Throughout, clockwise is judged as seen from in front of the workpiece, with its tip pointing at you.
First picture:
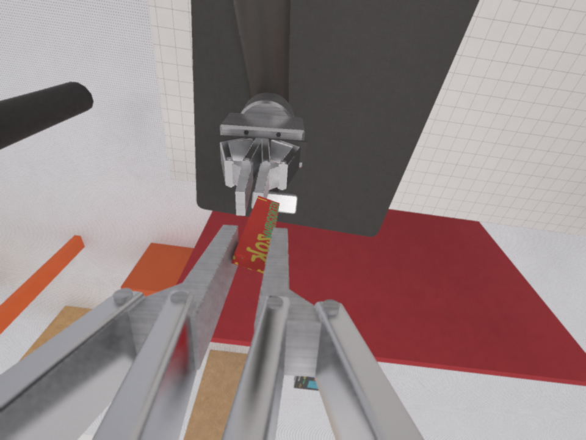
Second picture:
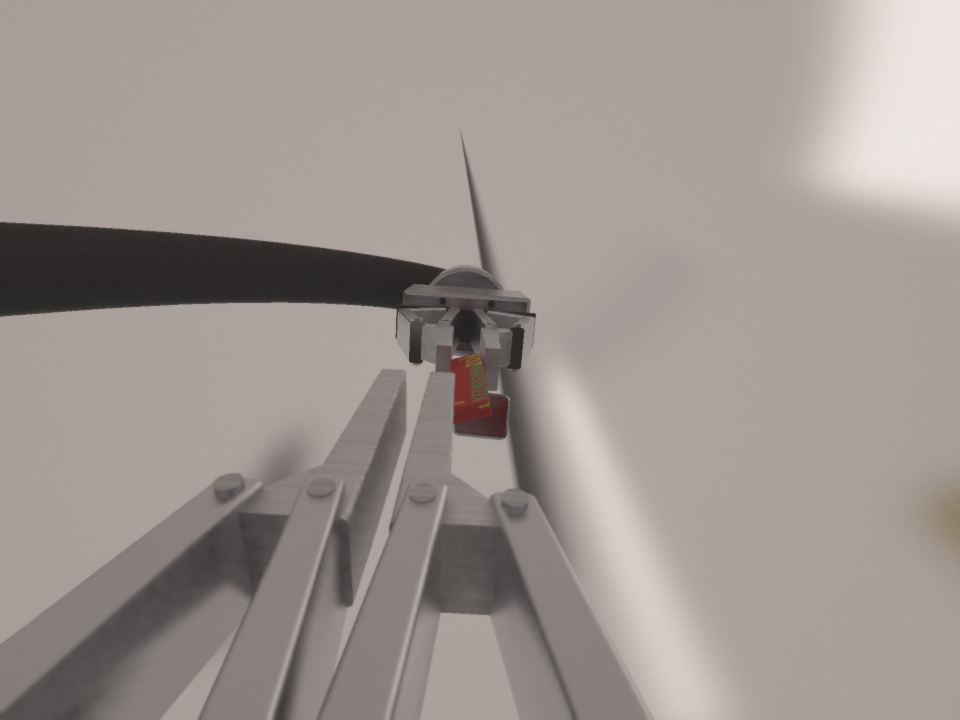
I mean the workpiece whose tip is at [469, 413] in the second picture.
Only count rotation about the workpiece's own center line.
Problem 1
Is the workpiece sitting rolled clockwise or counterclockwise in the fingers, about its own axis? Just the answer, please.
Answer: counterclockwise
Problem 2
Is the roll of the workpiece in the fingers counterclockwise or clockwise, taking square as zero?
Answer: counterclockwise
